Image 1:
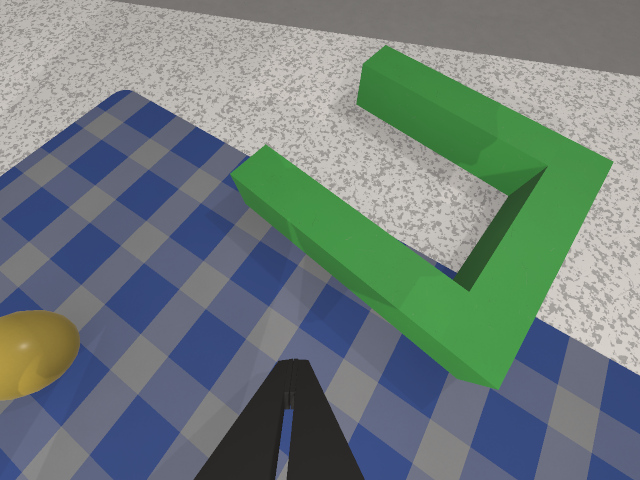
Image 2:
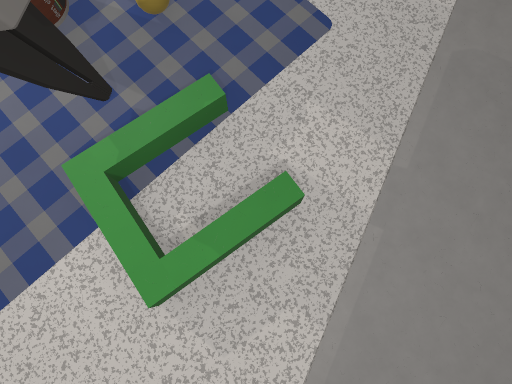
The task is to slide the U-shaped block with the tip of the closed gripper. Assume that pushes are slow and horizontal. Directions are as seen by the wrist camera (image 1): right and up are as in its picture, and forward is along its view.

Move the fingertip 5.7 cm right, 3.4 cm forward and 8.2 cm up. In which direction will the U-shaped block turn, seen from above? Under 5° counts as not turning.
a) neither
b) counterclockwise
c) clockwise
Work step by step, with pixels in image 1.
The push goes from (293, 365) to (402, 188).
In image 1, it goes mostly up.
The center of mass is at (436, 197).
The push's line passes left of the center of mass.
Pushing up, left of the center of mass, turns it clockwise.
Answer: c
